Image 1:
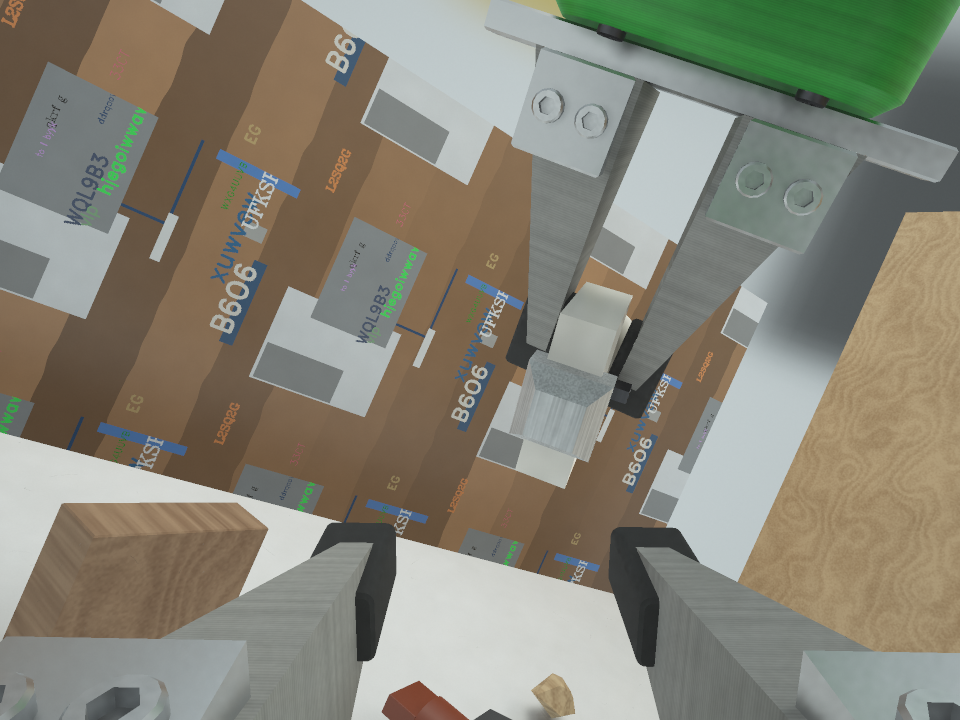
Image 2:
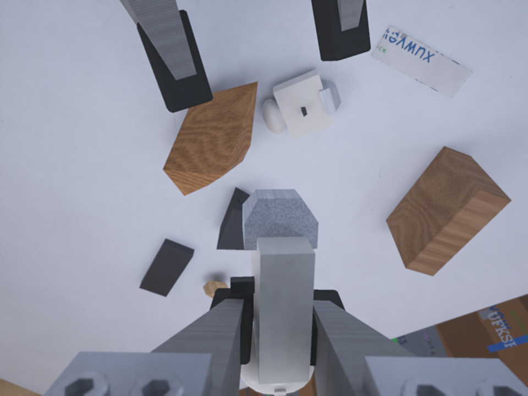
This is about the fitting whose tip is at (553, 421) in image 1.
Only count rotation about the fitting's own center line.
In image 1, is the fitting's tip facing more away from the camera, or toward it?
toward
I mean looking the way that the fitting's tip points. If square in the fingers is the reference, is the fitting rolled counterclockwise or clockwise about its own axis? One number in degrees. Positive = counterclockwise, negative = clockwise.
-6
